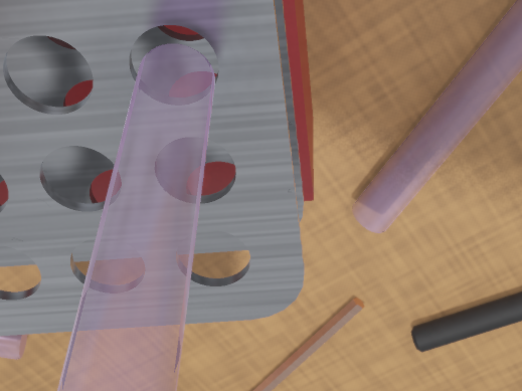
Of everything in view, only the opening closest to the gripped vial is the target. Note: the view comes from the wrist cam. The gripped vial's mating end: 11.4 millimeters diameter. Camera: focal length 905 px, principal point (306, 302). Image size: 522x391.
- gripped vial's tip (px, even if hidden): (177, 75)
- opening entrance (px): (174, 66)
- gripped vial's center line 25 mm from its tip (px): (159, 173)
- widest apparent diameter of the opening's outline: 91 px
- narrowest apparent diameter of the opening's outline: 78 px
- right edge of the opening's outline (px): (217, 76)
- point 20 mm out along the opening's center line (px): (159, 140)
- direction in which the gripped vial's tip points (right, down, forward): [-0.01, -0.69, 0.73]
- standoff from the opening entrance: 2.8 mm
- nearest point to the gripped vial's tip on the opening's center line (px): (172, 75)
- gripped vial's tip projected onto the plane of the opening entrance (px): (179, 66)
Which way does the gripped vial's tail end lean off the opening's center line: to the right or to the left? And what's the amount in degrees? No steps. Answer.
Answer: 0°
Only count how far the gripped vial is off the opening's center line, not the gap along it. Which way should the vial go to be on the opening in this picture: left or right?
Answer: left
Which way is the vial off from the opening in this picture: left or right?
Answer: right
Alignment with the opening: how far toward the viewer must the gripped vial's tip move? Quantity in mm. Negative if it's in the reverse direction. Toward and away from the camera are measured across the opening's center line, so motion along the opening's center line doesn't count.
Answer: -0.2
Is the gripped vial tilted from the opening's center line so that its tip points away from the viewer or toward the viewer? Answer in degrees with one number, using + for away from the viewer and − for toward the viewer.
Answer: 0
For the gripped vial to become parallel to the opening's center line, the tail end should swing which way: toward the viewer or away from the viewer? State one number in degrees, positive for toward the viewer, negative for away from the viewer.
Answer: 0
